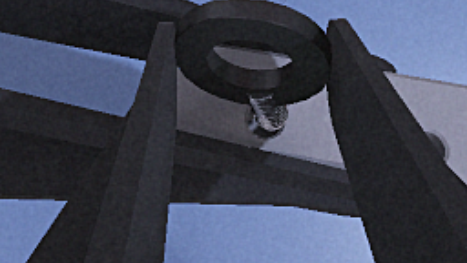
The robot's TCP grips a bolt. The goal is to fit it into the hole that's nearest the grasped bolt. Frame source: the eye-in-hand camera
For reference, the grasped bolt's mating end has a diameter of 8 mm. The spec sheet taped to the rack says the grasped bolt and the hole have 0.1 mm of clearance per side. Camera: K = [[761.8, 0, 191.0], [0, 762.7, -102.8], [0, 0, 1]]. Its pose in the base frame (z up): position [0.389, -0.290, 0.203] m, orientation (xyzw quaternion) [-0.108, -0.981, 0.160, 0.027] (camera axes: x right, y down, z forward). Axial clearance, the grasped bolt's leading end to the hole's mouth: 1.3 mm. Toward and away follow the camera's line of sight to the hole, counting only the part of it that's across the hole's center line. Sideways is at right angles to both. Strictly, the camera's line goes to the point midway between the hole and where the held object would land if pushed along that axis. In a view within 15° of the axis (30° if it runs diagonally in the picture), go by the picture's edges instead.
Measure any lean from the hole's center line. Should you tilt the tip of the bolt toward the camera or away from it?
away
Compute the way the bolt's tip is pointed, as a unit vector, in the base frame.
[-0.15, 0.50, -0.85]
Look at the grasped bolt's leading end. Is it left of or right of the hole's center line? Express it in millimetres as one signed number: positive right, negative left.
+1
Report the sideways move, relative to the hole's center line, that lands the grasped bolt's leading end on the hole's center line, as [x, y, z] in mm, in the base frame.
[1.5, -0.1, 0.1]
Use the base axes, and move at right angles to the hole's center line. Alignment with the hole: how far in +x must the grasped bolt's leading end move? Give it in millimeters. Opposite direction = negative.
+2
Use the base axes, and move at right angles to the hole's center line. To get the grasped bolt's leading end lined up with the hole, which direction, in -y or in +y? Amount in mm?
0 mm
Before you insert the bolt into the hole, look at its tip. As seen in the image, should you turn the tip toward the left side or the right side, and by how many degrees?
The left side, 19 degrees
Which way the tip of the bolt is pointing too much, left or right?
It points too much to the right.
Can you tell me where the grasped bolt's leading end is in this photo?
(272, 116)
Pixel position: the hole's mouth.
(264, 119)
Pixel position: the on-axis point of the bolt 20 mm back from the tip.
(256, 68)
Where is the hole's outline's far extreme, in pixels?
(270, 103)
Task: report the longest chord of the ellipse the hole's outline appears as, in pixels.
36
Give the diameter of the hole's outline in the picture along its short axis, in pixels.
33
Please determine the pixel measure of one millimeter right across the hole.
4.3
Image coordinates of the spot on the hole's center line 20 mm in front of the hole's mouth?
(276, 83)
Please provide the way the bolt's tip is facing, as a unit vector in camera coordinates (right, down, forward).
[0.24, 0.71, 0.67]
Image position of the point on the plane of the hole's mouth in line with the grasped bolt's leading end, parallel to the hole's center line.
(271, 118)
